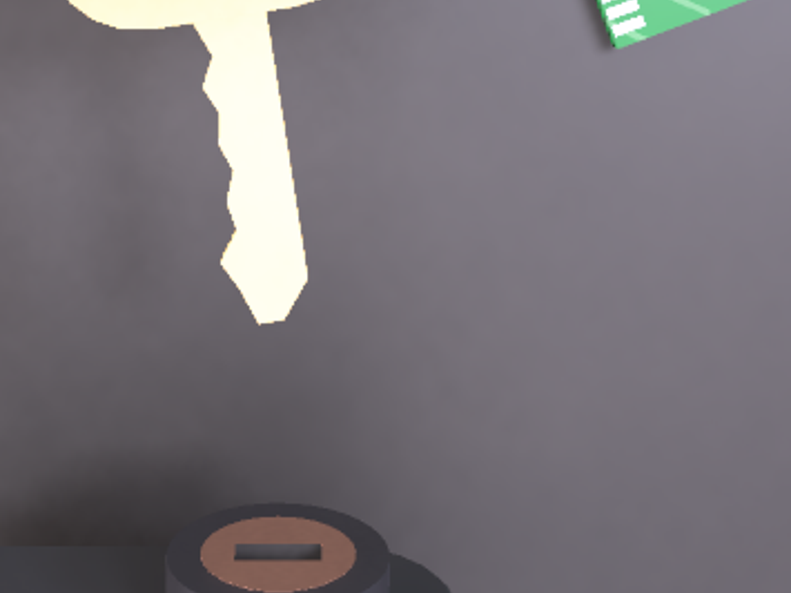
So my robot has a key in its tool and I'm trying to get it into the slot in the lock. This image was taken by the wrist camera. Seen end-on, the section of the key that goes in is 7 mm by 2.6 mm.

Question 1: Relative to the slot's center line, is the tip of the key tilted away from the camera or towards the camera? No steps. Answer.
Towards

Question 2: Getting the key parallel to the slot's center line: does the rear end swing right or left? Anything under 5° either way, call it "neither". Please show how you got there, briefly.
Tip at (271, 318)
20 mm back along its center line: (234, 78)
If it were straight, that would be at (274, 77)
The difference has a component of 40.3 px left
At about 12.0 px/mm, that's 40.3 / 12.0 = 3.4 mm
Its rear end leans asin(3.4 / 20) = 10° that way, so its tip points right
So: Right
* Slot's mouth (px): (278, 552)
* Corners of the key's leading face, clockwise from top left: (259, 316), (284, 312), (284, 319), (258, 323)
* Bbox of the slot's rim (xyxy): [234, 544, 322, 560]
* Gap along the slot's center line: 19.7 mm
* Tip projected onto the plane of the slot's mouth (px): (268, 554)
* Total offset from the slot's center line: 0.9 mm
